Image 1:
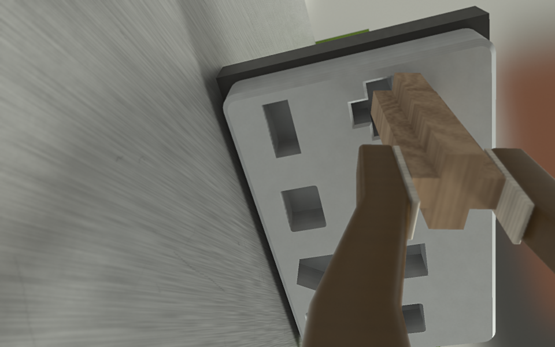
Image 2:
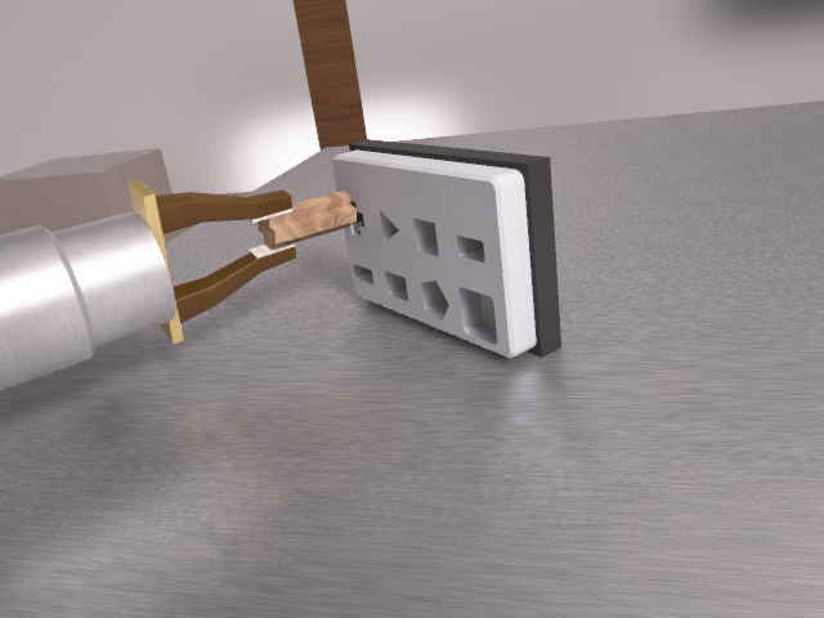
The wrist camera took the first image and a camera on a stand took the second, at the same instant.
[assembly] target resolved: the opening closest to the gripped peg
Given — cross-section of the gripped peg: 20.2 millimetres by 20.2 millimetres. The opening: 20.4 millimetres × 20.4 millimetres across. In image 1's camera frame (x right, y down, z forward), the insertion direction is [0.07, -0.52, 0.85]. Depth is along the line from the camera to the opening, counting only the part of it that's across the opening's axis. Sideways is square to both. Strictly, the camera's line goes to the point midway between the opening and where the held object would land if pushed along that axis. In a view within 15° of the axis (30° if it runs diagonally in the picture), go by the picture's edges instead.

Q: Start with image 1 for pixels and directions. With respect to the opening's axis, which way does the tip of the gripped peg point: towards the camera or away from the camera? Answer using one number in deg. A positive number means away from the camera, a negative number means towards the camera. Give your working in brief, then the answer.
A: Tip at [402, 102]
50 mm back along its center line: [449, 184]
If it were straight, that would be at [442, 182]
The difference has a component of 4.1 px away from the camera
At about 3.55 px/mm, that's 4.1 / 3.55 = 1.2 mm
Its rear end leans asin(1.2 / 50) = 1° that way, so its tip points towards the camera
Answer: -1

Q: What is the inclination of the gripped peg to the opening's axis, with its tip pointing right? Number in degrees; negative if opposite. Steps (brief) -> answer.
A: Tip at [402, 102]
50 mm back along its center line: [449, 184]
If it were straight, that would be at [442, 182]
The difference has a component of 5.9 px right
At about 4.6 px/mm, that's 5.9 / 4.6 = 1.3 mm
Its rear end leans asin(1.3 / 50) = 1° that way, so its tip points left
Answer: -1

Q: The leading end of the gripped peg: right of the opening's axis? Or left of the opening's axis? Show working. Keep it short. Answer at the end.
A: Tip at [402, 102], opening at [382, 109]
Gap along the axis ≈ 2.2 mm
Pushed straight in, it lands at [401, 99]
Its miss has a component of 20.8 px right
Scale that way ≈ 3.09 px/mm
Offset = 20.8 / 3.09 = 6.7 mm
Answer: Right

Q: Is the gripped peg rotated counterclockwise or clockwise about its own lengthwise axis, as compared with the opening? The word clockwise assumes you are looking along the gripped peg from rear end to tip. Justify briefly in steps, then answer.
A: Across its tip, its midline runs from [372, 102] to [433, 102]
Matched to the opening, that would run from [372, 109] to [433, 95]
So it's rolled about 14° clockwise
Answer: Clockwise
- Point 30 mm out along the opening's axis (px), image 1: [398, 150]
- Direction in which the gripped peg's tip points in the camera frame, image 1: [0.04, -0.52, 0.85]
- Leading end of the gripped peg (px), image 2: [347, 208]
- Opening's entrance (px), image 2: [353, 218]
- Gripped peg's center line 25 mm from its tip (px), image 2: [311, 218]
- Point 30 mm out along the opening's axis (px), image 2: [310, 232]
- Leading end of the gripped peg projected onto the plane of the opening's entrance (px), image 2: [350, 207]

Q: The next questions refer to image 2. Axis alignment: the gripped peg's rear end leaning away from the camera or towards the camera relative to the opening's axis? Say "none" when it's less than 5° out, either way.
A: none

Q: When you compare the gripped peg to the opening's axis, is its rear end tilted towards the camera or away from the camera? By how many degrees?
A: 1° towards
